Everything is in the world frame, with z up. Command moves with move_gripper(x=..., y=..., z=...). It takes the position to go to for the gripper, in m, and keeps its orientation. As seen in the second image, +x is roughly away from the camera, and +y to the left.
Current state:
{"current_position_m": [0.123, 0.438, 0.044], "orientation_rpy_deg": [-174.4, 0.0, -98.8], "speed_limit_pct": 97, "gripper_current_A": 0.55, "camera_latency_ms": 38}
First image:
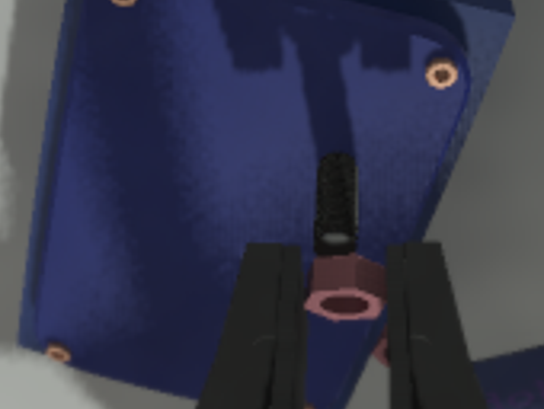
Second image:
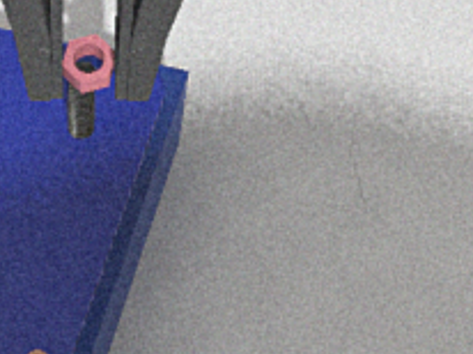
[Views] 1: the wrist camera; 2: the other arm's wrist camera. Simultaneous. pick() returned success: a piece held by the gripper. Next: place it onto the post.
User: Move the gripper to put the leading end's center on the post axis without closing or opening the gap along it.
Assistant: move_gripper(x=0.125, y=0.439, z=0.044)
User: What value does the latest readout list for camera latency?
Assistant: 38 ms
